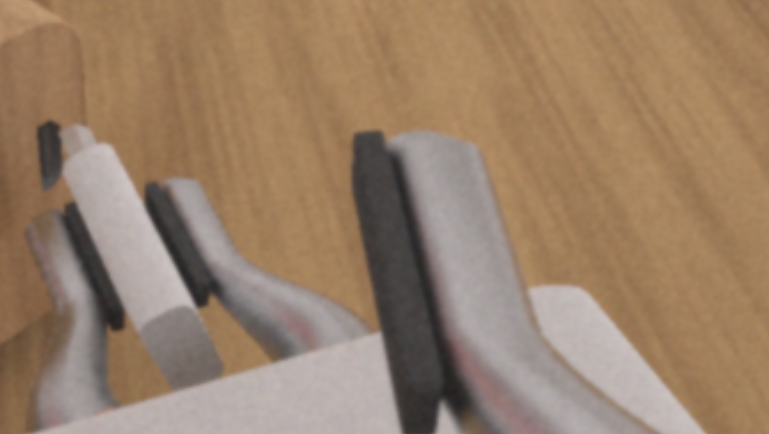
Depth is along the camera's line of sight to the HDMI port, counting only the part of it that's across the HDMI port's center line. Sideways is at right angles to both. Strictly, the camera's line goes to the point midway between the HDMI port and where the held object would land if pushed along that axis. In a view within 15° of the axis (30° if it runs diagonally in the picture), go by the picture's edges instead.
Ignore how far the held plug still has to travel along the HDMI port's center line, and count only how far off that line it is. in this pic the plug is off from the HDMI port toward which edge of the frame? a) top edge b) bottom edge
a
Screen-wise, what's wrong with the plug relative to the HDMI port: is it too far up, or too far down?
It's too far up on the screen.
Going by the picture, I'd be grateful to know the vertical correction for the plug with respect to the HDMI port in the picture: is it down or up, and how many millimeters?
Down, 3.6 mm
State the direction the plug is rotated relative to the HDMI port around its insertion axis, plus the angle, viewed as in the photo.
counterclockwise, 19°
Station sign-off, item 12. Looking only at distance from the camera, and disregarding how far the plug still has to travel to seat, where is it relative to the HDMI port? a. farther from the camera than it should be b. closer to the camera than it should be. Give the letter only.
b
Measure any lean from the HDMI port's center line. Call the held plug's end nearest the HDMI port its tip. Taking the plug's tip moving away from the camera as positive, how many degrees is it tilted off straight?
14°
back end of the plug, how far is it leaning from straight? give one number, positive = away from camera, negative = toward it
-14°
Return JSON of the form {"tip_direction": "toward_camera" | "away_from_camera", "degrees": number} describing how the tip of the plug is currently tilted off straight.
{"tip_direction": "away_from_camera", "degrees": 14}
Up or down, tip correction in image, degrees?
Down 20°
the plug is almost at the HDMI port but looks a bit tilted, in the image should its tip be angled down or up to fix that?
its tip should be angled down.
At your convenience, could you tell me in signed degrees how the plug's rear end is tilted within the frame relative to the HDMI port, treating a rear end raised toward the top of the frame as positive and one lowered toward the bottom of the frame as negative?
-20°
